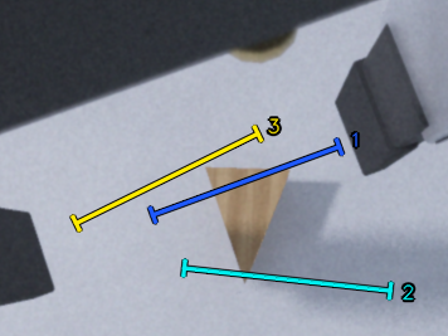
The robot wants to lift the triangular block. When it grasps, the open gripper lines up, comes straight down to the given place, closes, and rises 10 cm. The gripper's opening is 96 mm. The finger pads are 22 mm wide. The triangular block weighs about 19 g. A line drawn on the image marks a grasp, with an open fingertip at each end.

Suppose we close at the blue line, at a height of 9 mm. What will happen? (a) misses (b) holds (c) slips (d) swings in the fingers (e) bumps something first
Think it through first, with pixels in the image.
Open fingertips: (152, 215) and (339, 146)
Way in: clear.
The fingers overlap it by 26 mm from their tips.
Width at the pads: 34 mm
Once gripped, the pads press on it head-on.
Weight: about 19 g
Center of mass: (248, 209), 13 mm horizontally from the middle of where it's gripped
The pads can hold that.
Answer: b
